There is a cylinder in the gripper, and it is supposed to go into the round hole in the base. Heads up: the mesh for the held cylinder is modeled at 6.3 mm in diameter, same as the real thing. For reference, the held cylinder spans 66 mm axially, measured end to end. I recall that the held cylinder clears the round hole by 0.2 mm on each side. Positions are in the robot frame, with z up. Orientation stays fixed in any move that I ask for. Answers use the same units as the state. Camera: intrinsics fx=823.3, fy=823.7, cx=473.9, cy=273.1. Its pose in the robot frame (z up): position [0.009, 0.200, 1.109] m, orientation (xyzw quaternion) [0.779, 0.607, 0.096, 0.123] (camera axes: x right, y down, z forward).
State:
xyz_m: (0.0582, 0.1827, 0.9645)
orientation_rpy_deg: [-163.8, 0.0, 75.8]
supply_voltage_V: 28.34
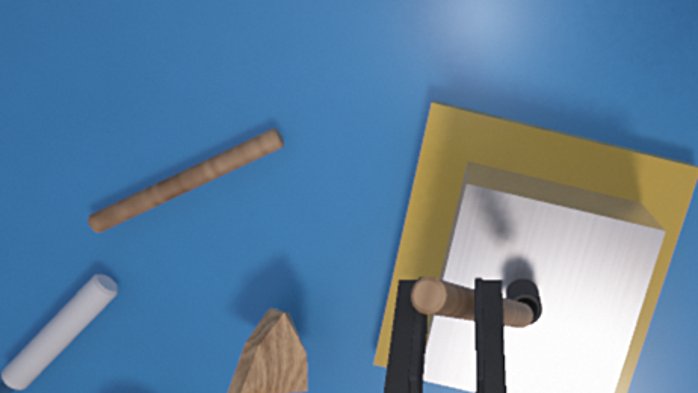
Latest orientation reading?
[-163.8, 0.0, 75.8]
